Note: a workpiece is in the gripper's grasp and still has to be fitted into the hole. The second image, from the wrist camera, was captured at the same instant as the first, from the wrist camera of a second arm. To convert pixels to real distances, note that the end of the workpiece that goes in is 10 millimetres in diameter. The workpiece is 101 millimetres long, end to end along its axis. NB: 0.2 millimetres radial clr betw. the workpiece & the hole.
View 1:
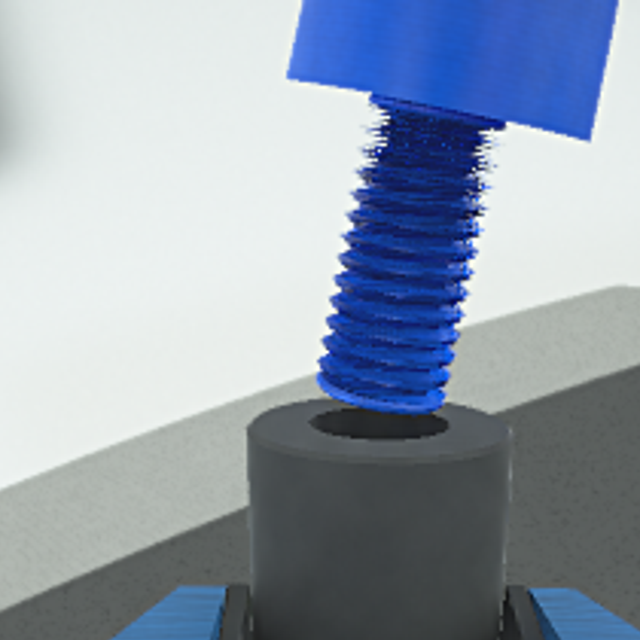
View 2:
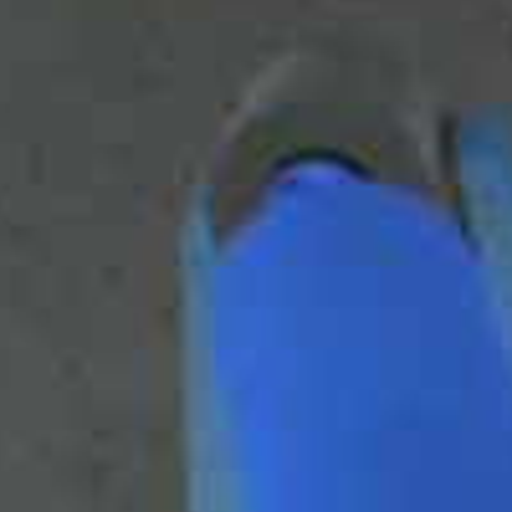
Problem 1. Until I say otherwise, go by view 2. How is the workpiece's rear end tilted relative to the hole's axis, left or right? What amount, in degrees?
11 degrees right

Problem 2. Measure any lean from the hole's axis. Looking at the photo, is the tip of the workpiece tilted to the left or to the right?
To the left.

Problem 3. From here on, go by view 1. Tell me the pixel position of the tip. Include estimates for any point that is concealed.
(378,393)

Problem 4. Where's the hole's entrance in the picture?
(380,422)

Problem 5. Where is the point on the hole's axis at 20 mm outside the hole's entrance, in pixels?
(383,155)

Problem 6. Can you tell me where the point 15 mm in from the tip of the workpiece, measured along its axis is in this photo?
(419,197)

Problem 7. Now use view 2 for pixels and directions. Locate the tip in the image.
(314,212)

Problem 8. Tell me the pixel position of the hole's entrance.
(318,205)

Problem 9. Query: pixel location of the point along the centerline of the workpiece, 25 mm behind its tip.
(350,330)

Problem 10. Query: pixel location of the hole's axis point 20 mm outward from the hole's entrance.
(296,284)

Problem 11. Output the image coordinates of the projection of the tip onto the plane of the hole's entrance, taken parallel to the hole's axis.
(316,204)

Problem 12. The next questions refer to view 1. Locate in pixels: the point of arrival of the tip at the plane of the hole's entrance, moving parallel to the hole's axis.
(378,422)

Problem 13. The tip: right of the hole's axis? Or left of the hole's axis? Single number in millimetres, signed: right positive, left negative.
-0.1

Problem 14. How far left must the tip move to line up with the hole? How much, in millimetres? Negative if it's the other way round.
-0.1
